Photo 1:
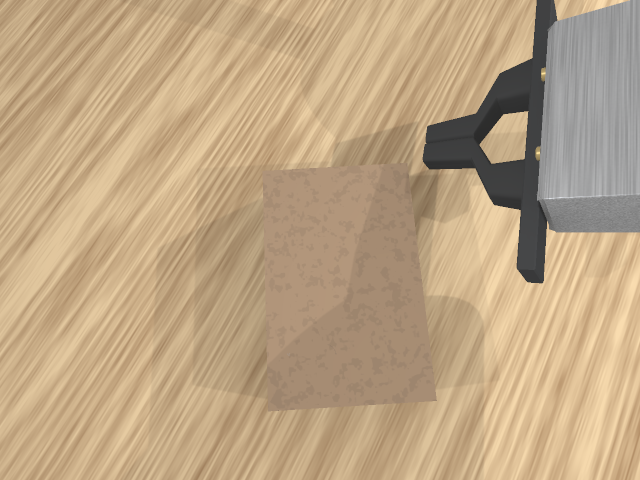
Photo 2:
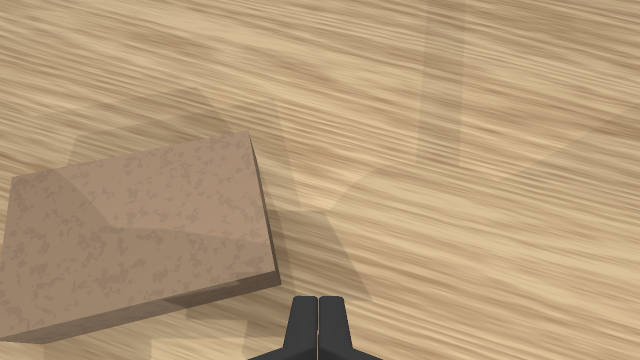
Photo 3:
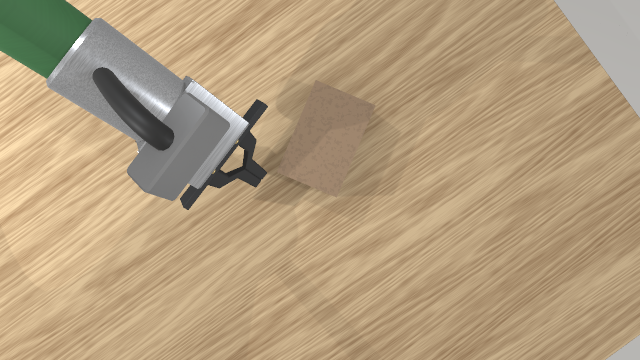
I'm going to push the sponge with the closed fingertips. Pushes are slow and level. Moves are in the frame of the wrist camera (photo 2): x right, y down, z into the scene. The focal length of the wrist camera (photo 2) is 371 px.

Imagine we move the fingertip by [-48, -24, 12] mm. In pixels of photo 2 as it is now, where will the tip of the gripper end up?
[202, 237]

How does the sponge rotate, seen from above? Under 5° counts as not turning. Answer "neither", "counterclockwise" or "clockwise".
counterclockwise
